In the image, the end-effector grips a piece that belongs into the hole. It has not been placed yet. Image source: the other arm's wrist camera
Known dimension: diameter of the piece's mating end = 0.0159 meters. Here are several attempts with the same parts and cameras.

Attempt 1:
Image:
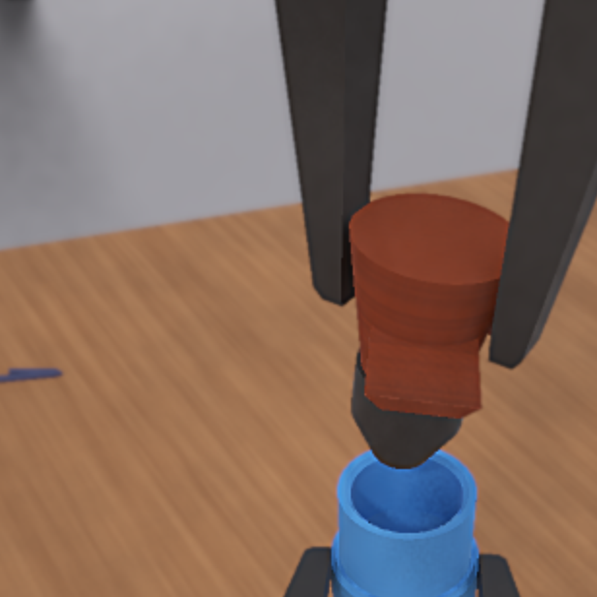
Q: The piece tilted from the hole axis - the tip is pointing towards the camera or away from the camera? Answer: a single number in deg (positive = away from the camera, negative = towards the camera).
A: 3
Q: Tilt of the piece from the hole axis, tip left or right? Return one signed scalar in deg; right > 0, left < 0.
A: -6
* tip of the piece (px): (400, 448)
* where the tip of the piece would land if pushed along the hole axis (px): (398, 496)
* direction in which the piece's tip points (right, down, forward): [-0.10, 0.75, 0.66]

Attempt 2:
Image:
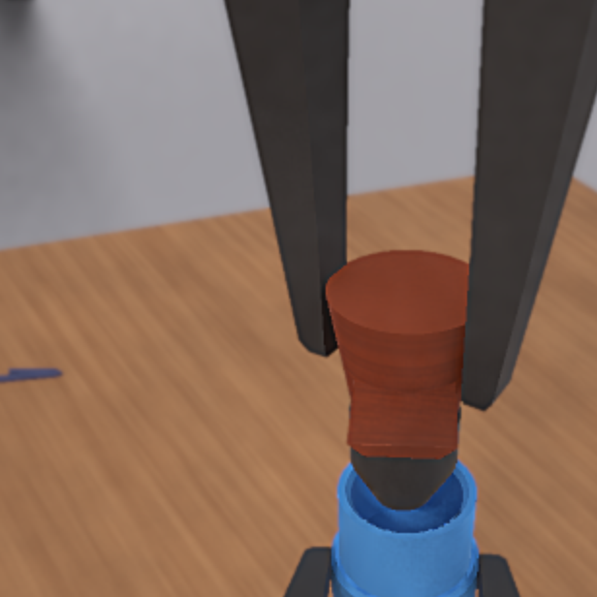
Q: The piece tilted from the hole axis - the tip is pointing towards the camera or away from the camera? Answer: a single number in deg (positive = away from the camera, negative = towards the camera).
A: 0
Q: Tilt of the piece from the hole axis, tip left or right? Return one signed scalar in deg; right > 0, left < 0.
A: 0
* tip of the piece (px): (402, 491)
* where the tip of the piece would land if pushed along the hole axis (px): (402, 495)
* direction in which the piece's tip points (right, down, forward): [0.00, 0.78, 0.62]

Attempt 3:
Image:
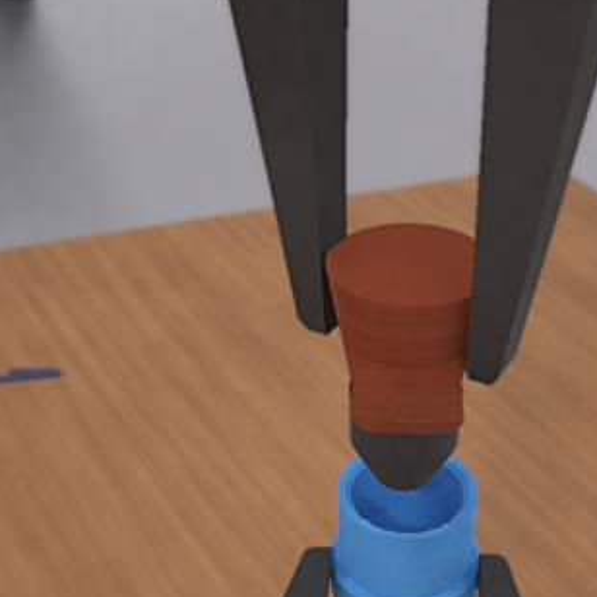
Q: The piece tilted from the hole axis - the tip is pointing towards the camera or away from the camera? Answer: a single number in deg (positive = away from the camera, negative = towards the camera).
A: 1
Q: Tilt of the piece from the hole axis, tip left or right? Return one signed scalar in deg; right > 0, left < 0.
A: 0
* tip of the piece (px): (402, 471)
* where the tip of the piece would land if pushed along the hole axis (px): (401, 495)
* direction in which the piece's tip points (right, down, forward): [-0.01, 0.78, 0.63]

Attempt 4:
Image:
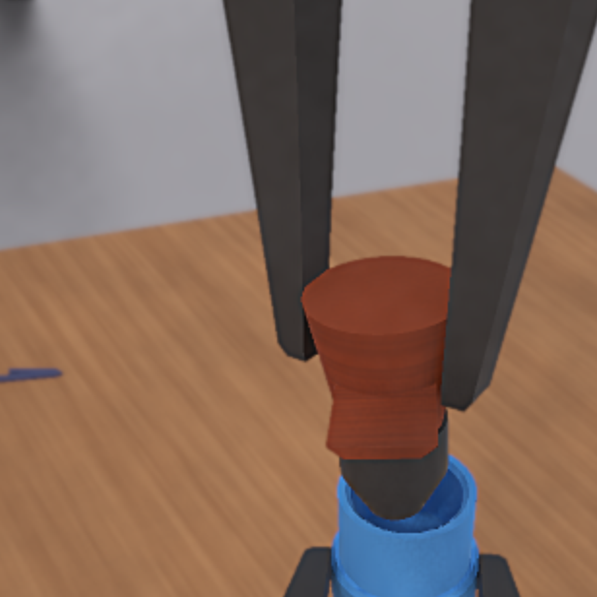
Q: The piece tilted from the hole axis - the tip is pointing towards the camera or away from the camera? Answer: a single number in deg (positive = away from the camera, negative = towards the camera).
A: -2
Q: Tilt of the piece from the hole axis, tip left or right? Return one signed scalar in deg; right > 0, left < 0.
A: 3
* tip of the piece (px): (396, 500)
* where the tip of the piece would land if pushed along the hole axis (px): (396, 504)
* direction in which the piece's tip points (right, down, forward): [0.06, 0.81, 0.58]

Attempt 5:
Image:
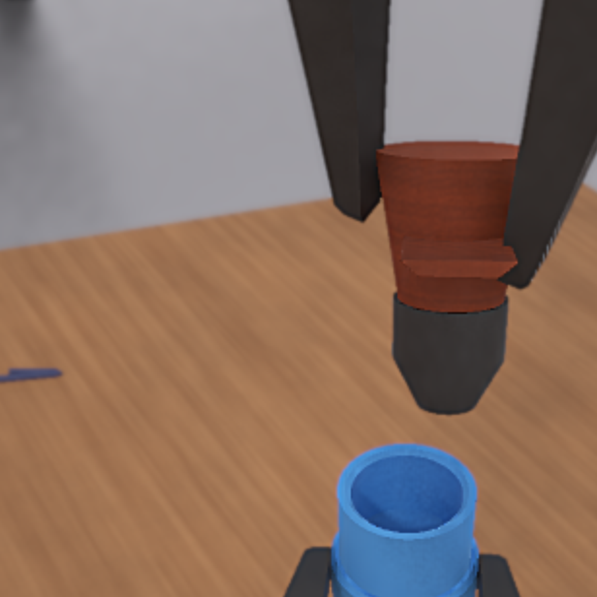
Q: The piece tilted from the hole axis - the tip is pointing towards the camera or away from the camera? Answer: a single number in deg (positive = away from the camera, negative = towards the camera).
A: -15
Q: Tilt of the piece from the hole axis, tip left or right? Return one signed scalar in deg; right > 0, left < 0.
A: 1
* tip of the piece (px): (446, 403)
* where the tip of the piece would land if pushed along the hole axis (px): (440, 484)
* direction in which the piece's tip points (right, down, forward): [-0.01, 0.92, 0.40]

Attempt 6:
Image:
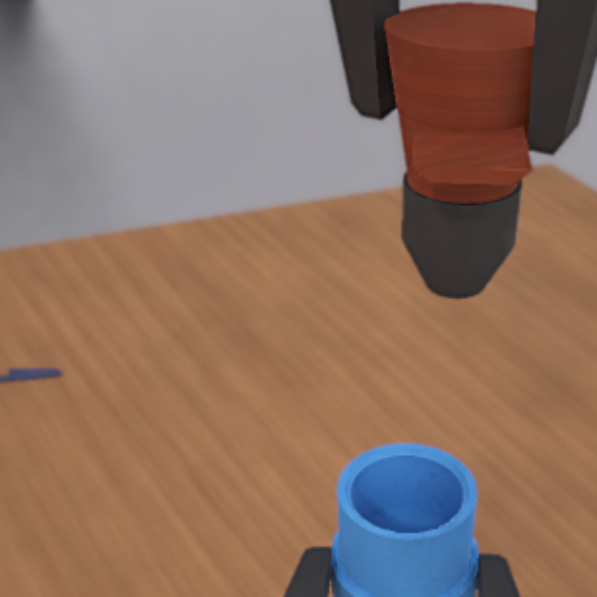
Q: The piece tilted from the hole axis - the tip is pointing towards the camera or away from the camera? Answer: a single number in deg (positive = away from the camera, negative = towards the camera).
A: 0
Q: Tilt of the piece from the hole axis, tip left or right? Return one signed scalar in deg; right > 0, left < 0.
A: 0
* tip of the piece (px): (455, 283)
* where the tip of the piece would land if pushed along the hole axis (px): (444, 439)
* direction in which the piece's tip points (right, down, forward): [0.00, 0.78, 0.62]

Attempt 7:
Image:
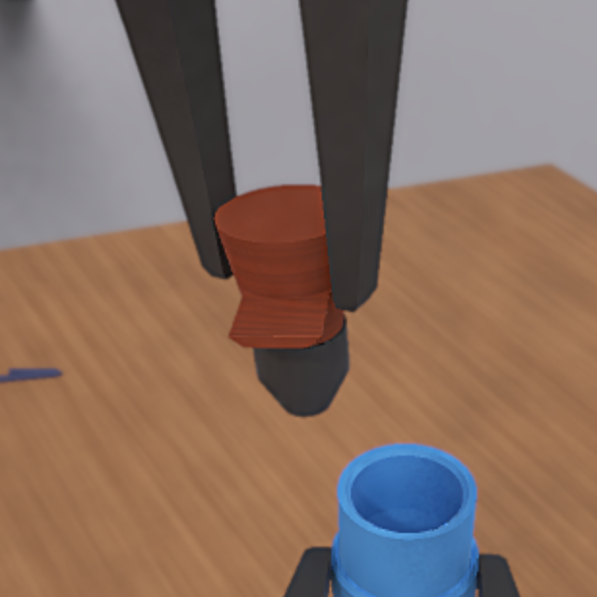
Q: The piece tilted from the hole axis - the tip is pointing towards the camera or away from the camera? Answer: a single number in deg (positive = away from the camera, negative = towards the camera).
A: -1
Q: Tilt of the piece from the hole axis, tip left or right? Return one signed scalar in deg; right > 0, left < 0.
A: 3
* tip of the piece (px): (307, 402)
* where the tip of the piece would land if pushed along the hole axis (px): (307, 404)
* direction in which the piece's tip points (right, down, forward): [0.05, 0.80, 0.60]

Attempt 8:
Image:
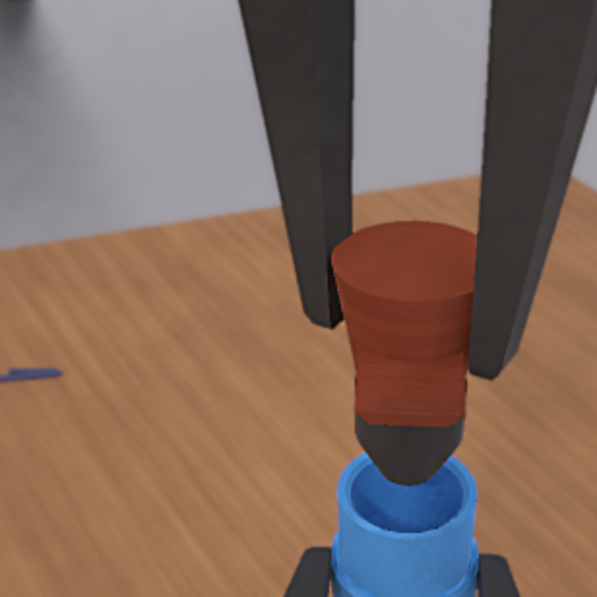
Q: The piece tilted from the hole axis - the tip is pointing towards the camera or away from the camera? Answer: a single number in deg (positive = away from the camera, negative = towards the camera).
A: 0
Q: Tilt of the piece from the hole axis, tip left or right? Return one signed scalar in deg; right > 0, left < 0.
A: 0
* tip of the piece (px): (407, 466)
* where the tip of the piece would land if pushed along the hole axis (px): (407, 488)
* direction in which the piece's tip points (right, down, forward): [0.00, 0.78, 0.62]
